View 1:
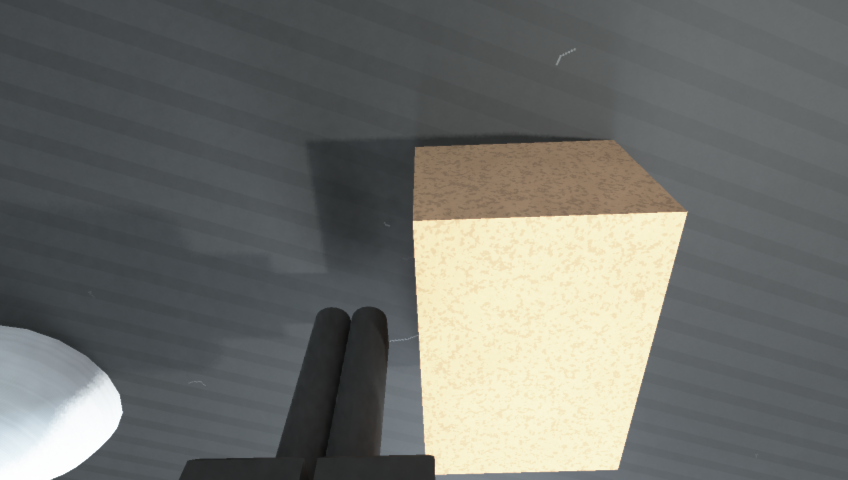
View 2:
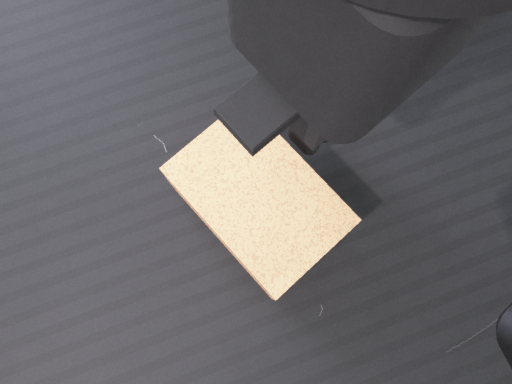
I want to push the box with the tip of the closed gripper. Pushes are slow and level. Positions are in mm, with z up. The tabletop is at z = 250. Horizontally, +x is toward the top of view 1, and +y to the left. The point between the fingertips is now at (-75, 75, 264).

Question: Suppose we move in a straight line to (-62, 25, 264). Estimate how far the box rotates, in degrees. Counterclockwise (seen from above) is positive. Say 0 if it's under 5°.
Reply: 0

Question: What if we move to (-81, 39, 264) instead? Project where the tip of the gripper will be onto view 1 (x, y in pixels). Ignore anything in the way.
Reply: (492, 347)

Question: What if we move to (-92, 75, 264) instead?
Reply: (357, 378)

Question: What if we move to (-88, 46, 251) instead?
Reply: (458, 336)

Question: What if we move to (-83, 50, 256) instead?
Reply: (448, 334)
